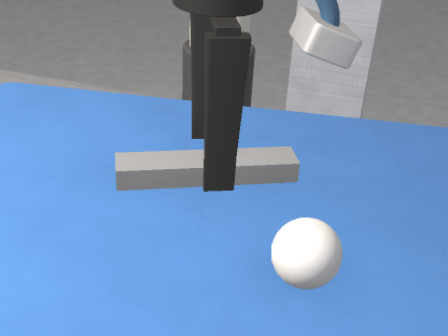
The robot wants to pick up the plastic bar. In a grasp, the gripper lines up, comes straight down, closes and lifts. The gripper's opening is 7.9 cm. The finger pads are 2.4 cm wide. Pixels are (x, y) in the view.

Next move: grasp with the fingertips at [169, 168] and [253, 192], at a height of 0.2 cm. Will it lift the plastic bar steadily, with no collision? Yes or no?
No
